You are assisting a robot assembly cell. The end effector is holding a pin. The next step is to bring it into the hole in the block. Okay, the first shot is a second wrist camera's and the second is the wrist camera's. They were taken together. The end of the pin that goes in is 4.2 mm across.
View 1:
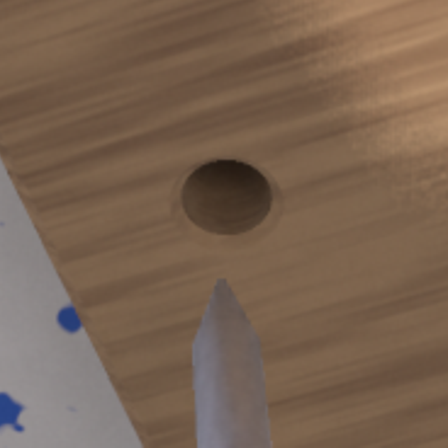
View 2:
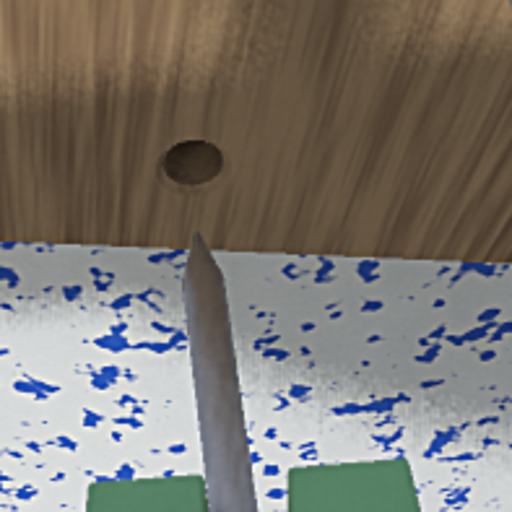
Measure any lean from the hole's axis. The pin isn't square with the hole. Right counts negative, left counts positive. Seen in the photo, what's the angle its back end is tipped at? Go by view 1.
-4.4°
